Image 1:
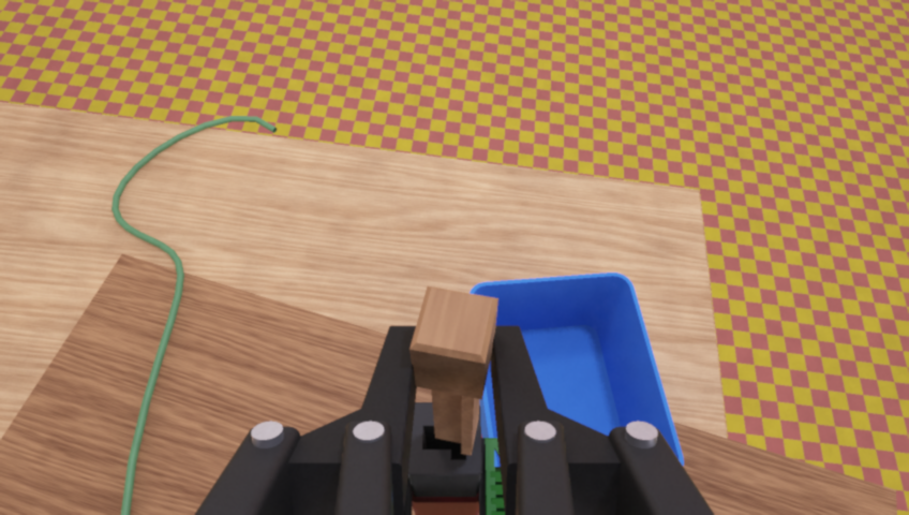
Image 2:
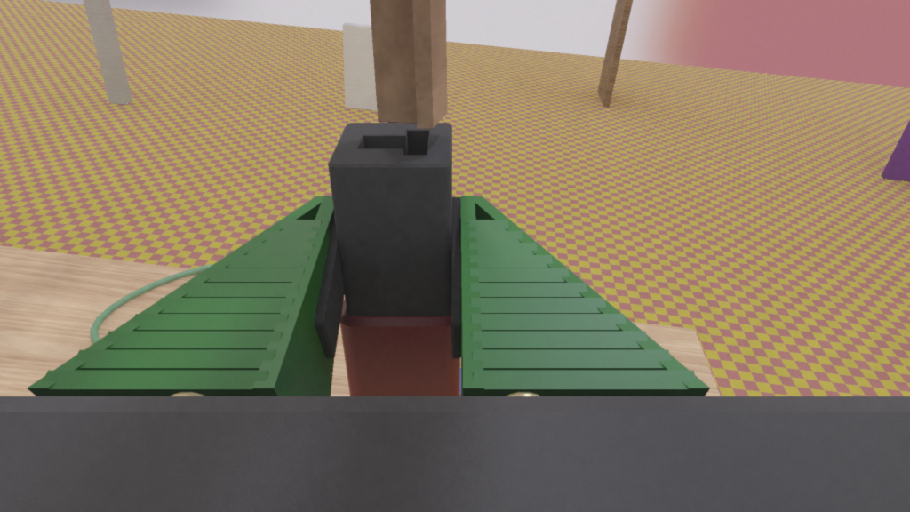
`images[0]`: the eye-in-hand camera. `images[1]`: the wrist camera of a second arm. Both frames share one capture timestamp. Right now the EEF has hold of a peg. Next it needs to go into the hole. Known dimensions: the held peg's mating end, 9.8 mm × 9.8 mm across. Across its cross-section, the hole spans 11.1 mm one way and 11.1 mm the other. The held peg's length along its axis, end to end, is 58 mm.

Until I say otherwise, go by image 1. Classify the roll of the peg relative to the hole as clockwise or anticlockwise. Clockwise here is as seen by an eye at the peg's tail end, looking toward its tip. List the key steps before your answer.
Across its tip, its midline runs from (437, 429) to (474, 437)
Matched to the hole, that would run from (436, 433) to (475, 433)
So it's rolled about 12° clockwise
So: clockwise
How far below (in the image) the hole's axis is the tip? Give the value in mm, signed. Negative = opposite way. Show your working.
Tip at (456, 433), hole at (444, 437)
Gap along the axis ≈ 3.6 mm
Pushed straight in, it lands at (456, 437)
Its miss has a component of 0.4 px toward the top of the picture
Scale that way ≈ 3.88 px/mm
Offset = 0.4 / 3.88 = 0.1 mm
So: -0.1
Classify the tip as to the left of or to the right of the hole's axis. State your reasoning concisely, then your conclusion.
Tip at (456, 433), hole at (444, 437)
Gap along the axis ≈ 3.6 mm
Pushed straight in, it lands at (456, 437)
Its miss has a component of 11.4 px to the right
Scale that way ≈ 3.86 px/mm
Offset = 11.4 / 3.86 = 3.0 mm
So: right
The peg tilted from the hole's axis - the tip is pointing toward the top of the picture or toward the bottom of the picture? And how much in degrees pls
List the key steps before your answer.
Tip at (456, 433)
50 mm back along its center line: (455, 340)
If it were straight, that would be at (456, 361)
The difference has a component of 21.8 px toward the top of the picture
At about 4.96 px/mm, that's 21.8 / 4.96 = 4.4 mm
Its tail end leans asin(4.4 / 50) = 5° that way, so its tip points toward the bottom of the picture
So: down, 5°
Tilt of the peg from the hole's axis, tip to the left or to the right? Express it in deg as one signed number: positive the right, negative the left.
0
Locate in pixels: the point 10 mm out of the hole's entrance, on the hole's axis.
(444, 426)
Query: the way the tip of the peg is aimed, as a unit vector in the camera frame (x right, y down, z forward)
[0.01, 0.58, 0.82]
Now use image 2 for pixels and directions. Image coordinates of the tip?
(411, 120)
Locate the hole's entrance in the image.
(394, 141)
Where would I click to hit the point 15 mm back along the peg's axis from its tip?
(407, 20)
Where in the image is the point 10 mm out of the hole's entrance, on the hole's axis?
(390, 80)
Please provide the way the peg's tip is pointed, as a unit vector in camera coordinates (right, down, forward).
[0.01, 0.89, 0.46]
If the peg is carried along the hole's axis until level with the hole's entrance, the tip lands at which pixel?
(412, 141)
